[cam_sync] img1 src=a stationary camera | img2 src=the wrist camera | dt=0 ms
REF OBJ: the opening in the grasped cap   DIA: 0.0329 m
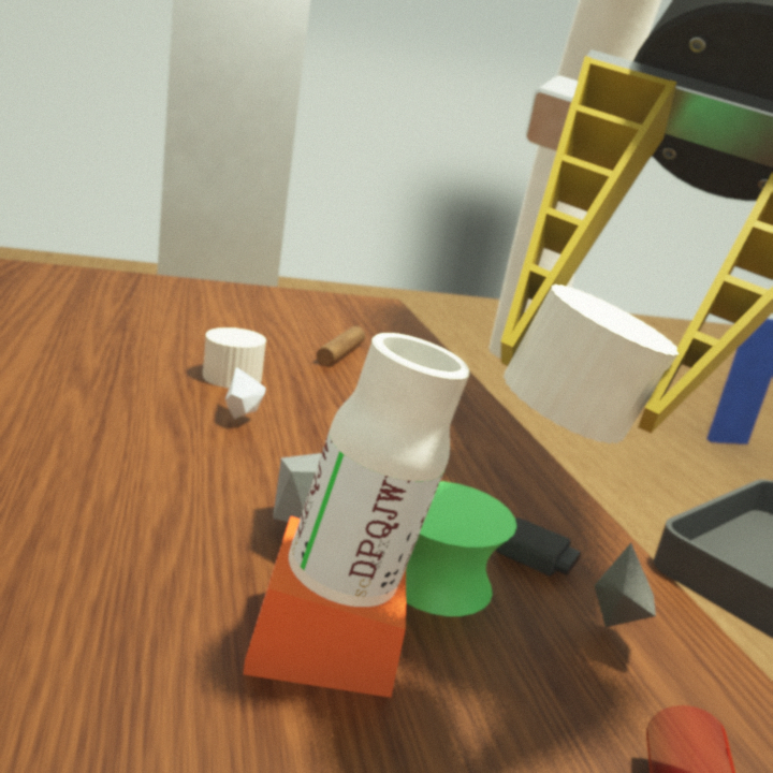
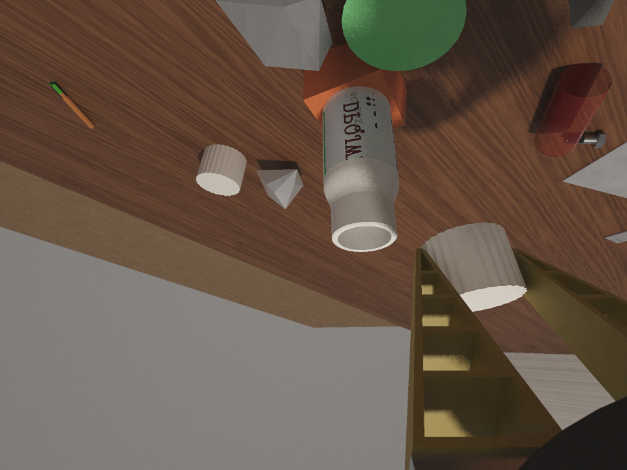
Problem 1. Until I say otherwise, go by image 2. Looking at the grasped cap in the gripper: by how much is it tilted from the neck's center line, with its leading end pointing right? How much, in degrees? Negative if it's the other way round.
-6
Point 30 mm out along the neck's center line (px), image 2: (368, 300)
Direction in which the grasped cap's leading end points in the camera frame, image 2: [-0.11, -0.88, 0.45]

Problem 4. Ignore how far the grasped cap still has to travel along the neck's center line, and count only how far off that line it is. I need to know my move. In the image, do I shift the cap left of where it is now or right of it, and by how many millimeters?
Left of it, 43.3 mm
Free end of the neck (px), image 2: (364, 238)
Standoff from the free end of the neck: 3.6 mm
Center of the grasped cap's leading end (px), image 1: (563, 404)
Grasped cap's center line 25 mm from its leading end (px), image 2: (477, 294)
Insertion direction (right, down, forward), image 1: [-0.32, 0.89, 0.33]
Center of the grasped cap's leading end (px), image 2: (461, 242)
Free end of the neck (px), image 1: (422, 353)
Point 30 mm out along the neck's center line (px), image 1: (456, 259)
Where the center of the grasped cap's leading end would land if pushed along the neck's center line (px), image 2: (459, 235)
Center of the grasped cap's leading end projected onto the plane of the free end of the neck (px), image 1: (558, 415)
